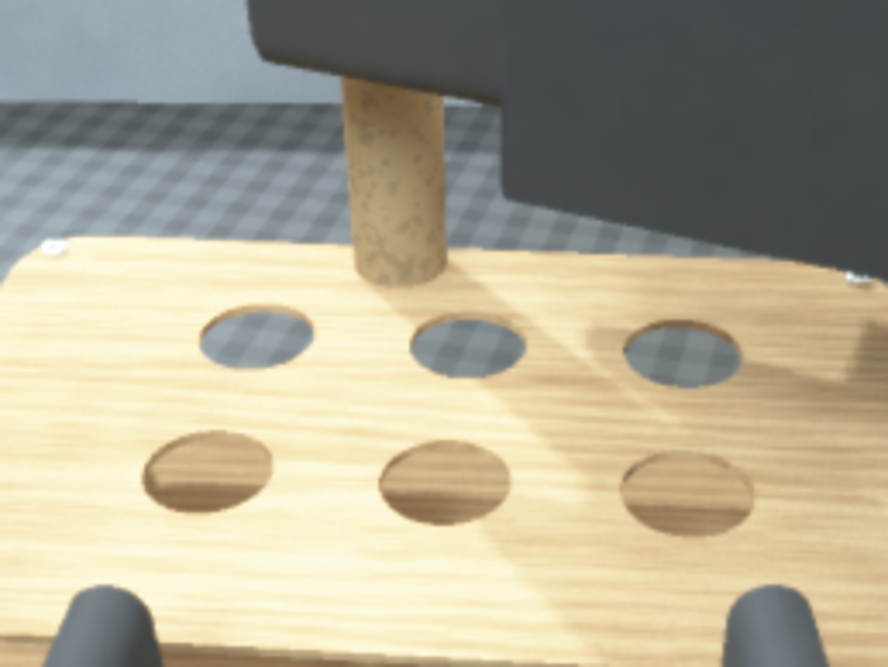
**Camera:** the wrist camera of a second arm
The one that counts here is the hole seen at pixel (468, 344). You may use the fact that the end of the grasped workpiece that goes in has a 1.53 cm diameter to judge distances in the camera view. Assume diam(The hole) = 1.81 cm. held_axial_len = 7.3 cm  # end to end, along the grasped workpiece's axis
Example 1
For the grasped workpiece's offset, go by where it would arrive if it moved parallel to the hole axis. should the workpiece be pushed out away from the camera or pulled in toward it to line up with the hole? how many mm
pulled in toward the camera, 23.4 mm
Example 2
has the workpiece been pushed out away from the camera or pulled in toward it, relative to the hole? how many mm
pushed out away from the camera, 23.4 mm
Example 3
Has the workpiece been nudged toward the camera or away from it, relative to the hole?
Away from it
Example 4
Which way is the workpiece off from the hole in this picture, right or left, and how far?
Left, 10.1 mm
